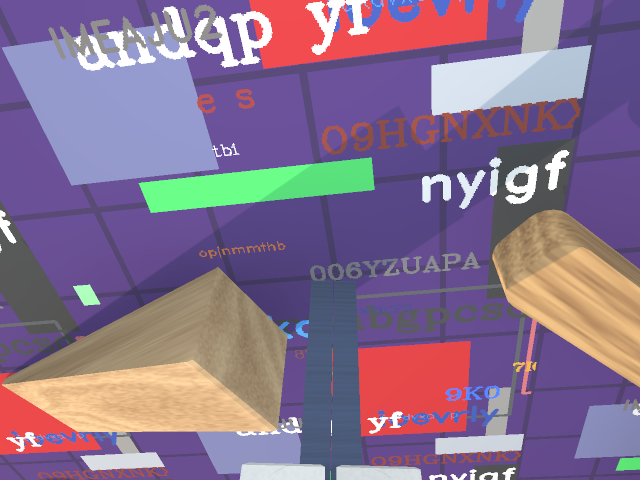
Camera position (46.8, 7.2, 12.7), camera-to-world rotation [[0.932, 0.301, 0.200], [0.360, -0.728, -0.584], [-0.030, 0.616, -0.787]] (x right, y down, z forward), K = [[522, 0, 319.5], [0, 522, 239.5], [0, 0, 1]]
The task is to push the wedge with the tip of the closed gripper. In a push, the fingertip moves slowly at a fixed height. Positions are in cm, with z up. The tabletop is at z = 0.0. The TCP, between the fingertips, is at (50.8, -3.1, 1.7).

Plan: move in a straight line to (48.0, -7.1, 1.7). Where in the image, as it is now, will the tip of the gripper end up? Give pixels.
(206, 359)

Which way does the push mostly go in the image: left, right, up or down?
left

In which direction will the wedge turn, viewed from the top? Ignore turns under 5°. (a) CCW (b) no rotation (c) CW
b

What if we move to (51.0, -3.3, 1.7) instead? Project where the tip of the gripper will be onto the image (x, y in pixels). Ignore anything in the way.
(334, 308)

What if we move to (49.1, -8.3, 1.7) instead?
(231, 387)

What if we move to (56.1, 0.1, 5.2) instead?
(595, 384)

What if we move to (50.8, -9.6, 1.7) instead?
(266, 419)

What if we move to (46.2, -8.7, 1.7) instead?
(144, 374)
